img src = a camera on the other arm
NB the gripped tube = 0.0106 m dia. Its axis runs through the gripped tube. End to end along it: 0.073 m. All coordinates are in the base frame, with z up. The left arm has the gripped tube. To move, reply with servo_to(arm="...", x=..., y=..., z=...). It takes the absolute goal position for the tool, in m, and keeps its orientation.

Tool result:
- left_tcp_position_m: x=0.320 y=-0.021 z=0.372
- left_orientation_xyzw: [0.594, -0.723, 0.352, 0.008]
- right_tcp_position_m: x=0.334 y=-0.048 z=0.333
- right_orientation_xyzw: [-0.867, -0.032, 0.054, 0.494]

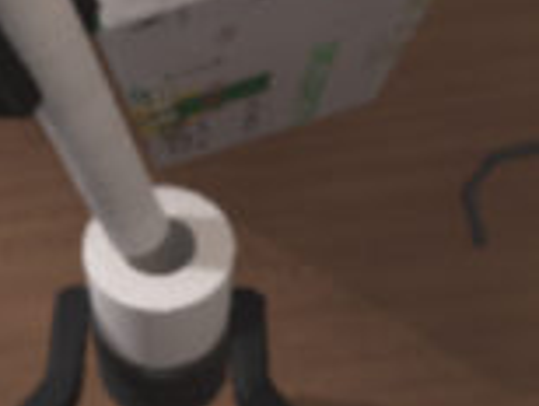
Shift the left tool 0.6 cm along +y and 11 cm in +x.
servo_to(arm="left", x=0.430, y=-0.015, z=0.372)
